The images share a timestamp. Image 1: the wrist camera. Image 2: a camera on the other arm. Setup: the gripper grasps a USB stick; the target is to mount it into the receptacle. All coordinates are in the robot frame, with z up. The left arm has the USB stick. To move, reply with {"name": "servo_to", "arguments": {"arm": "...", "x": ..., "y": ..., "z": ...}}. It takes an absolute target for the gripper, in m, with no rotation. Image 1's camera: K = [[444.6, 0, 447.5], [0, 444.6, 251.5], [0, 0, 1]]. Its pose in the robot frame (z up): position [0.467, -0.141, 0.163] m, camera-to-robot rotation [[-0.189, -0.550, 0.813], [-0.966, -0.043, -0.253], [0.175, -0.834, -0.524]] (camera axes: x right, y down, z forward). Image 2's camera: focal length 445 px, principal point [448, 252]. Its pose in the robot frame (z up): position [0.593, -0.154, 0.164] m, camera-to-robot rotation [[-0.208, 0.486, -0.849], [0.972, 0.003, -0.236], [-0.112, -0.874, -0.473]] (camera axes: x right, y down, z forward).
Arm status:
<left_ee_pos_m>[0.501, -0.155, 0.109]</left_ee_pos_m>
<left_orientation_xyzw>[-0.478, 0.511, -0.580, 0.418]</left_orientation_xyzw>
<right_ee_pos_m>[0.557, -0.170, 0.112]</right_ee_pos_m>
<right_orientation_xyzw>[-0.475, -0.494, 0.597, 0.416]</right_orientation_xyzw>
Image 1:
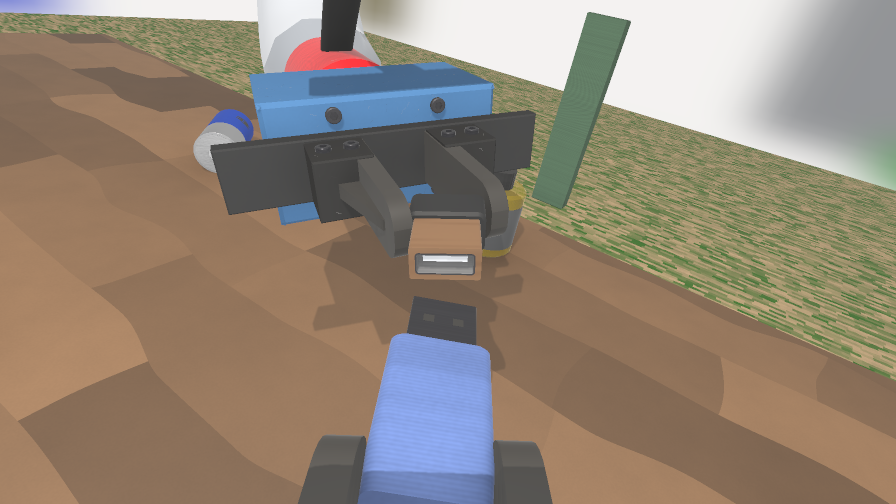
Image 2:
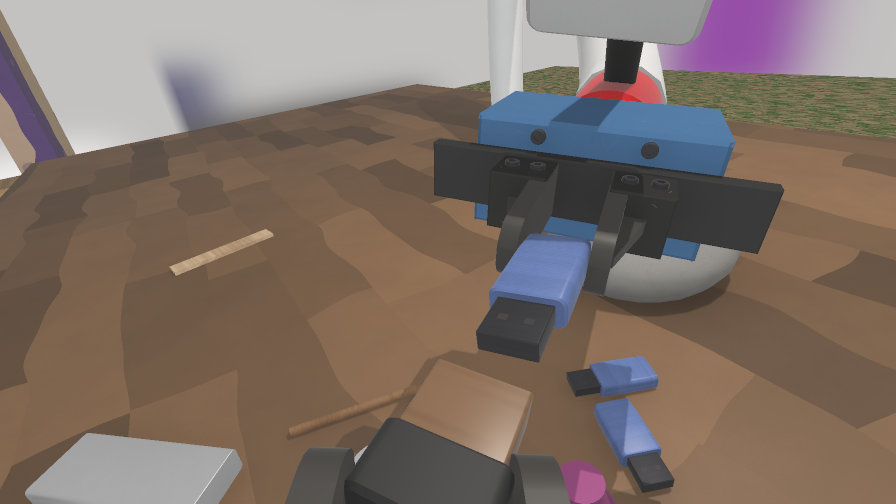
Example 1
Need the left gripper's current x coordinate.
0.501
